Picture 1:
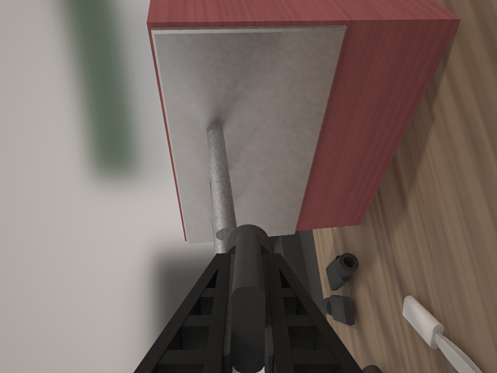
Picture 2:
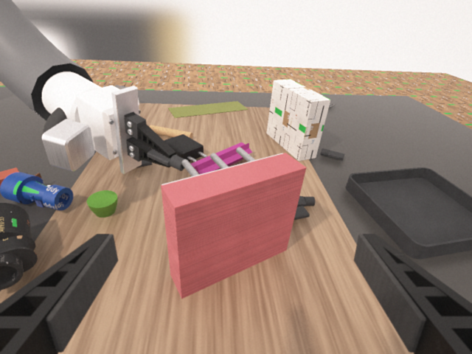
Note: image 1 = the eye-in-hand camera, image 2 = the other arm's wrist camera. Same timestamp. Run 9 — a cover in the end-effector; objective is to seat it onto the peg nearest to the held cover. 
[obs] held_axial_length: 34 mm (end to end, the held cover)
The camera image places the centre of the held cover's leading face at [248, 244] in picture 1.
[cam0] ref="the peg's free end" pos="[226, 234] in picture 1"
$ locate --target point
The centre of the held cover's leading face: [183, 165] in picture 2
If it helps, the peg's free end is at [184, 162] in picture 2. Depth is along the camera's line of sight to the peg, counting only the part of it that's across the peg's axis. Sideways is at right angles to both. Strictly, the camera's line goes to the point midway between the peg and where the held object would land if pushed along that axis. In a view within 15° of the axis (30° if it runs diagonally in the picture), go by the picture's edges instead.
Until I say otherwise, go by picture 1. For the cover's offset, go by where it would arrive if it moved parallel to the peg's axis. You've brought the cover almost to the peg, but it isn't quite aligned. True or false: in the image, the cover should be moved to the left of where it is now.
True

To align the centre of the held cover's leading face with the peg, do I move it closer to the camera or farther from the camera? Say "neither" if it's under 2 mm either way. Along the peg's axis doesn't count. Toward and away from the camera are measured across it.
neither

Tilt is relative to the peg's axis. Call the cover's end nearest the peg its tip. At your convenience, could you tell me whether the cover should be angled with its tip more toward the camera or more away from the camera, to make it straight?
Toward

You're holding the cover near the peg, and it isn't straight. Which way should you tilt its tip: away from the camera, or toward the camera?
toward

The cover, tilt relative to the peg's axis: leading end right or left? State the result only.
right

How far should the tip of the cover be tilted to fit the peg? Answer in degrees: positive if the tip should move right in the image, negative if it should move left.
-5°
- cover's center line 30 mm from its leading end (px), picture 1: [248, 314]
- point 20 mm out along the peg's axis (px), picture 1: [235, 308]
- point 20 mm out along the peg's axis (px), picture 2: [176, 152]
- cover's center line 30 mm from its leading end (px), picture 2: [156, 152]
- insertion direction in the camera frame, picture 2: [0.51, 0.51, -0.69]
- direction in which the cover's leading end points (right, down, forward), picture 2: [0.89, 0.40, -0.24]
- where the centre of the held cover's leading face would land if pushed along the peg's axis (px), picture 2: [185, 167]
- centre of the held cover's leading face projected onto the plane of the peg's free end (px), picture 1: [246, 232]

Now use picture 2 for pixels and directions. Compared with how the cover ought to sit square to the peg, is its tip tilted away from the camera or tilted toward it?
Away from the camera
